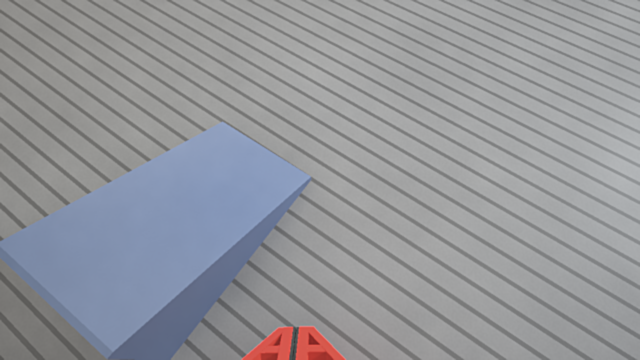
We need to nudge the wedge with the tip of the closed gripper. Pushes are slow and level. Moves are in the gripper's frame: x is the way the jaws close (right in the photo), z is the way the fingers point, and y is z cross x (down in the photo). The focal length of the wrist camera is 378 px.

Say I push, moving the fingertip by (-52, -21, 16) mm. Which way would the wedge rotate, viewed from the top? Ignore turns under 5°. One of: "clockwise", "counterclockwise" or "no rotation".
clockwise

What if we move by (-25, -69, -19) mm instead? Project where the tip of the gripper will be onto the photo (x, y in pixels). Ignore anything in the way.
(171, 129)
